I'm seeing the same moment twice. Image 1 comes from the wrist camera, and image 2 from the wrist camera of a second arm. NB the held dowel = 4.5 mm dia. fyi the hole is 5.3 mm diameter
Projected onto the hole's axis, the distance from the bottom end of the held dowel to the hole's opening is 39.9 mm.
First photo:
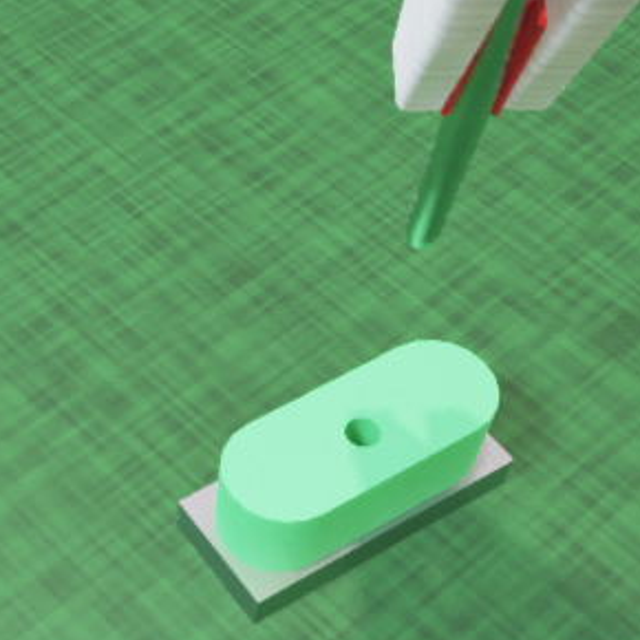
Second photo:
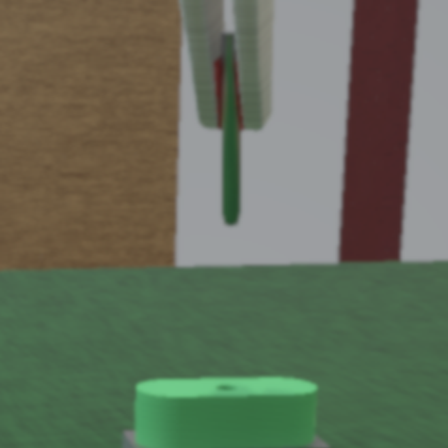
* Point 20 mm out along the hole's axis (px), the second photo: (229, 306)

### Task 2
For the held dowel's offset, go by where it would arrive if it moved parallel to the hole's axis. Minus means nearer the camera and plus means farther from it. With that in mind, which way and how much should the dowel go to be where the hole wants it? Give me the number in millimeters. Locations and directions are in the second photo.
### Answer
+1 mm

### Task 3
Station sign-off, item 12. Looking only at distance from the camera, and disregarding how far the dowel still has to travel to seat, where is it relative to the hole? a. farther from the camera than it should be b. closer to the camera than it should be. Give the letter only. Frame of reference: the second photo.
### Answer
b
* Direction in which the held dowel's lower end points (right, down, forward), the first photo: [-0.01, 0.39, 0.92]

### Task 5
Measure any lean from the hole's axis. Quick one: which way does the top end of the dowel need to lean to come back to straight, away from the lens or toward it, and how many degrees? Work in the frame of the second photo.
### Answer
Away from the lens, 9°

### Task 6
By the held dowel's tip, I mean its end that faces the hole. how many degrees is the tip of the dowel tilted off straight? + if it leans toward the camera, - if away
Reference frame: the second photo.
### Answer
-9°
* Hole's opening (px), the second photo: (226, 387)
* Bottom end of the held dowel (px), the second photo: (231, 224)
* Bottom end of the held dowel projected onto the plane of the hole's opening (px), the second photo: (224, 388)
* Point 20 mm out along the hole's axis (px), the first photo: (387, 340)
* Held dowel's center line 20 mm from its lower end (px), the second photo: (231, 139)

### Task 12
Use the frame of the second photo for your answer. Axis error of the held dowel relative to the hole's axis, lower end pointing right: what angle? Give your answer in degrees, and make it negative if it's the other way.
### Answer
2

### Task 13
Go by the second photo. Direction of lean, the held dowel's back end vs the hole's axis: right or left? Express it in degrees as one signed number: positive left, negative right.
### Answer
2
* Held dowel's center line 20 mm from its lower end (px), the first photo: (463, 123)
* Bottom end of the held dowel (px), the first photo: (420, 237)
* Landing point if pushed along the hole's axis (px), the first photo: (364, 440)
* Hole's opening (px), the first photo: (362, 432)

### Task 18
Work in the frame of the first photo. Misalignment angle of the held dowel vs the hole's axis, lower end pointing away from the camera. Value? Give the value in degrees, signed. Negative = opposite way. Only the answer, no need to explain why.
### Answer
9
